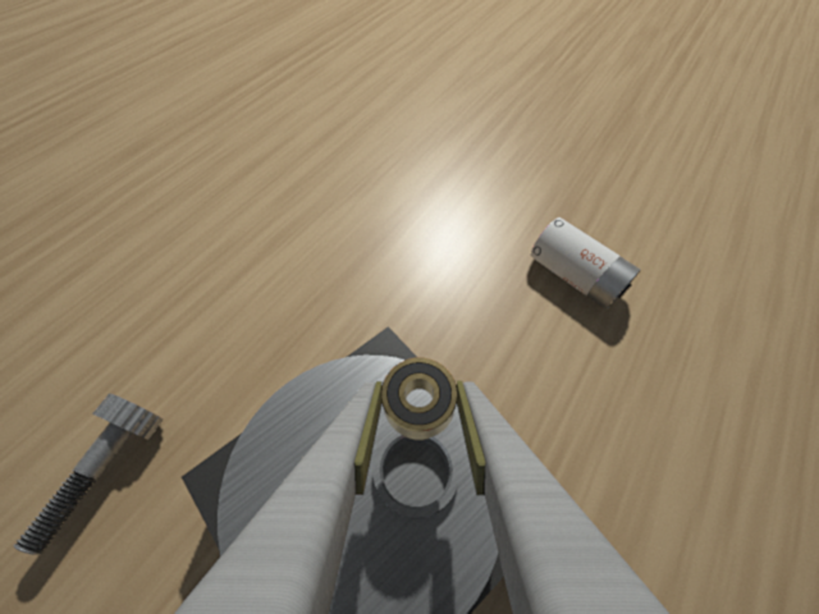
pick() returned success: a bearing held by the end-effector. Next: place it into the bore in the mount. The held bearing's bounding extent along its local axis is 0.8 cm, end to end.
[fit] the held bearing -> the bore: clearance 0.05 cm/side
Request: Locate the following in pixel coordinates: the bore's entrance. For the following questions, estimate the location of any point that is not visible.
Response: (416, 468)
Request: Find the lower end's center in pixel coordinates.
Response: (419, 402)
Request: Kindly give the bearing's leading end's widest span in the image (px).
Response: 72 px
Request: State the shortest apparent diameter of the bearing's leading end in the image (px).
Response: 70 px
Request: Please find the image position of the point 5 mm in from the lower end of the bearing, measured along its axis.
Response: (419, 396)
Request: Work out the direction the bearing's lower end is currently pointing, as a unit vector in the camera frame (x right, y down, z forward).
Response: [0.02, 0.52, 0.86]
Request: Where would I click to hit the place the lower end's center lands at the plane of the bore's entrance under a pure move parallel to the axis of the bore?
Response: (417, 426)
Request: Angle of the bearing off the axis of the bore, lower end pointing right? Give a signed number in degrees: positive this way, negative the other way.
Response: 2
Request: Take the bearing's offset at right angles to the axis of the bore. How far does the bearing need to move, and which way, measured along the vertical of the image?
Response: 12 mm toward the bottom
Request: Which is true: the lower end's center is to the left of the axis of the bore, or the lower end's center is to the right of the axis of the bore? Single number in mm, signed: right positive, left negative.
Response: 0
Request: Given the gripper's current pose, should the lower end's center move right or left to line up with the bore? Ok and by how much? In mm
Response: 0 mm
